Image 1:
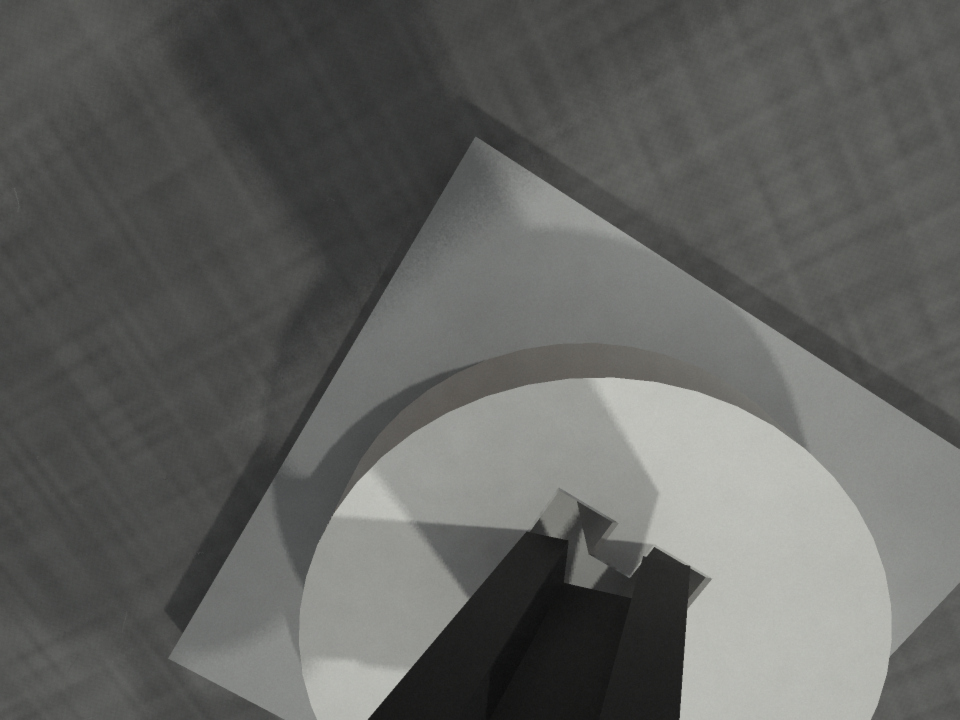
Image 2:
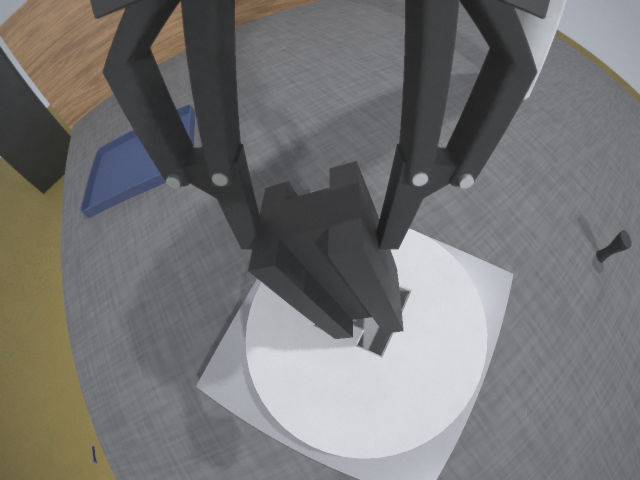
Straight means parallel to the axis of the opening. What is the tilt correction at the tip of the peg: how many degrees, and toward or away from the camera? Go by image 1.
15° toward the camera

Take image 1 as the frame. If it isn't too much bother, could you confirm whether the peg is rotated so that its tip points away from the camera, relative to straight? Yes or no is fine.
Yes

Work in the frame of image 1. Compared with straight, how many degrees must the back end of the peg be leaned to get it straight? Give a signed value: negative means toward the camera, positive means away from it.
+15°

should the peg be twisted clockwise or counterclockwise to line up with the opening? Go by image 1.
clockwise

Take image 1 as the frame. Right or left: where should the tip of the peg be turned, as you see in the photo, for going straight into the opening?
left

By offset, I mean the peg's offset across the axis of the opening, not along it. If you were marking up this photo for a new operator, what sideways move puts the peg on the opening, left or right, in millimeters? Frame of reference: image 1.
Left, 1.7 mm
